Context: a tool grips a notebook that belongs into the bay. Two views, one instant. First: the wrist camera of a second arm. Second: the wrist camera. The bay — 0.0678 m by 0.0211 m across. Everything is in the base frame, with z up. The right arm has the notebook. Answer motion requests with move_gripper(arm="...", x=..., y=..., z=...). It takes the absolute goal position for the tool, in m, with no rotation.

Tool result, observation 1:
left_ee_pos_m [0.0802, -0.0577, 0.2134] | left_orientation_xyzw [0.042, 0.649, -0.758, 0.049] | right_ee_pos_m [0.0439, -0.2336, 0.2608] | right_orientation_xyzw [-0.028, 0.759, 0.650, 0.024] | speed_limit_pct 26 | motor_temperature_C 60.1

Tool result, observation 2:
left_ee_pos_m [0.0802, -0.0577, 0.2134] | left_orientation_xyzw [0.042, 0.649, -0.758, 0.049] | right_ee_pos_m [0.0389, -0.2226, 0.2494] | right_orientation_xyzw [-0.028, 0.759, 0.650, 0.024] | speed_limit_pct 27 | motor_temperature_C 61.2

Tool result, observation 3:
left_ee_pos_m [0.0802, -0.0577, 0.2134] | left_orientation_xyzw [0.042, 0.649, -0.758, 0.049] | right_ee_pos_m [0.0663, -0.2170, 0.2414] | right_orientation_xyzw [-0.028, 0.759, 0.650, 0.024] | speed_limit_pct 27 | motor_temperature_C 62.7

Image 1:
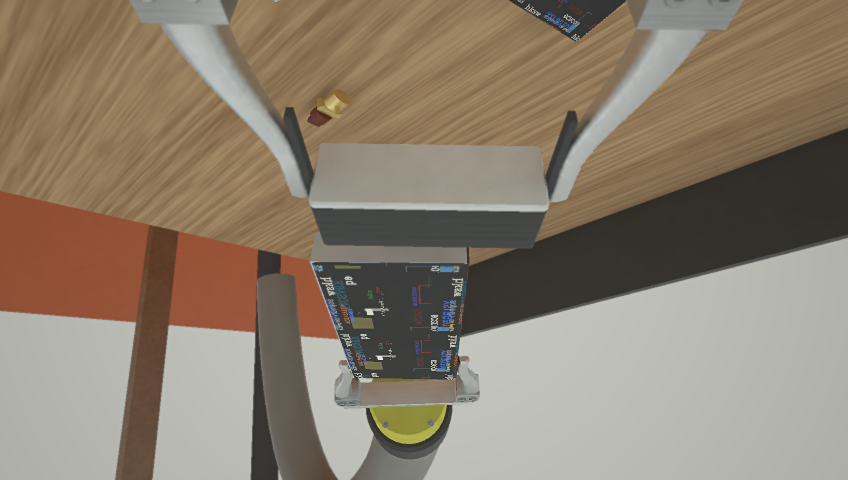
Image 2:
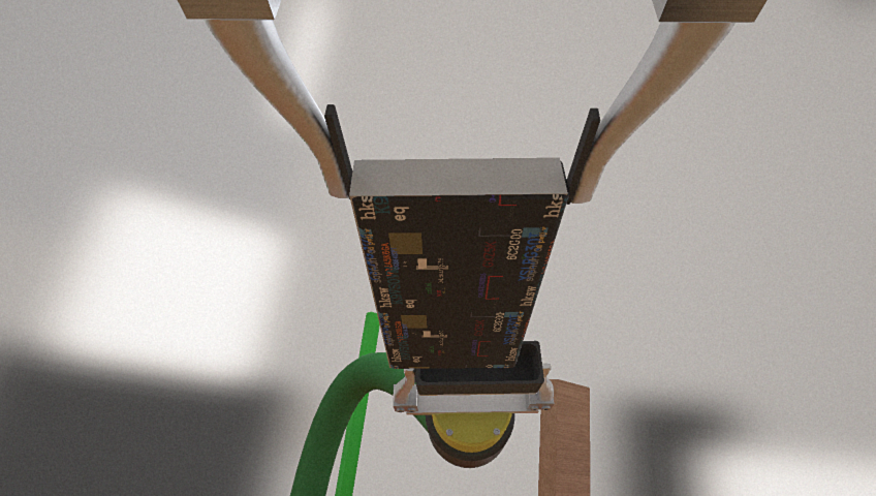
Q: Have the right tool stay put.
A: move_gripper(arm="right", x=0.0663, y=-0.2170, z=0.2414)
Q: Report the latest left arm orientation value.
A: [0.042, 0.649, -0.758, 0.049]
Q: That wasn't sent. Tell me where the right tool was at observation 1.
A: [0.0439, -0.2336, 0.2608]
